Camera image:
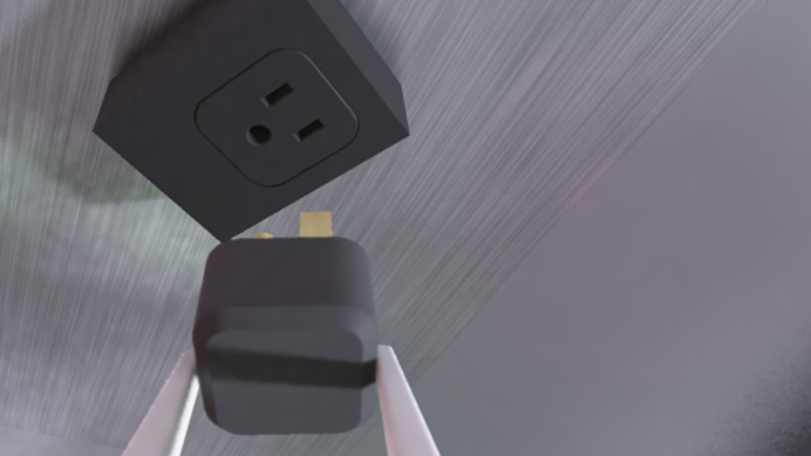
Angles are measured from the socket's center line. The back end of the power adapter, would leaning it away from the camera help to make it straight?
Yes
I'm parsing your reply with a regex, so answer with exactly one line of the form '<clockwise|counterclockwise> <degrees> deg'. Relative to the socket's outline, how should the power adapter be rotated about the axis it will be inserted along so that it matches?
counterclockwise 35.2 deg
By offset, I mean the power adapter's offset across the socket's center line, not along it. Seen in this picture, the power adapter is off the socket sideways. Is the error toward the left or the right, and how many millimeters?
Toward the right, 4.3 mm
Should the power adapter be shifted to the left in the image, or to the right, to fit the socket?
It should be shifted to the left.
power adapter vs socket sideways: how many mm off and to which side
4.3 mm, right
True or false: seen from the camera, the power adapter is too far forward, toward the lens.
False
